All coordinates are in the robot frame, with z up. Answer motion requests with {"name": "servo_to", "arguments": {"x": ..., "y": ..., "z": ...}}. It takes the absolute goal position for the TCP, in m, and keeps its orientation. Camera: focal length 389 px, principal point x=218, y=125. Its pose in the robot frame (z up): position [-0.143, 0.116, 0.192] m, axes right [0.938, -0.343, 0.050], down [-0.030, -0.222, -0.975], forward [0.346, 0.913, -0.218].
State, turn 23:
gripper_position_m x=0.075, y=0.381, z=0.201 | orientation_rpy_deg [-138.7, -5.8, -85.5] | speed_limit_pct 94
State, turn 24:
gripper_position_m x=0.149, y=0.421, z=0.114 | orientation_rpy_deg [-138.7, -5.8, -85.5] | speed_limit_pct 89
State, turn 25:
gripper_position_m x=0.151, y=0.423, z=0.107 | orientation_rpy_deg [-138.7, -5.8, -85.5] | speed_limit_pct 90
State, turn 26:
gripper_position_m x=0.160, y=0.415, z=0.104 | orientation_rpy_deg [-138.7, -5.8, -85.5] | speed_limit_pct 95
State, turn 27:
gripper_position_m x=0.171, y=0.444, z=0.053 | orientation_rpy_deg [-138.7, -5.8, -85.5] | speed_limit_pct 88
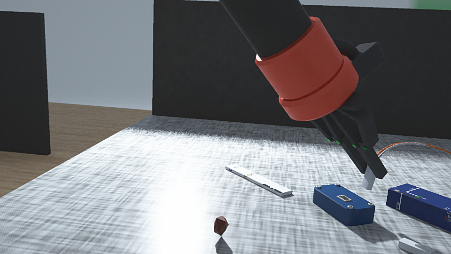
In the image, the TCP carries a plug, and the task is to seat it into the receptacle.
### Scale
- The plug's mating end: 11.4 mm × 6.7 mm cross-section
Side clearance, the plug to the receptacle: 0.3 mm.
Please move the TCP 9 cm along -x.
{"name": "servo_to", "arguments": {"x": 0.081, "y": 0.444, "z": 0.053}}
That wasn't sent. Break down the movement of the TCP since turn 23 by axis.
x=0.096, y=0.063, z=-0.148
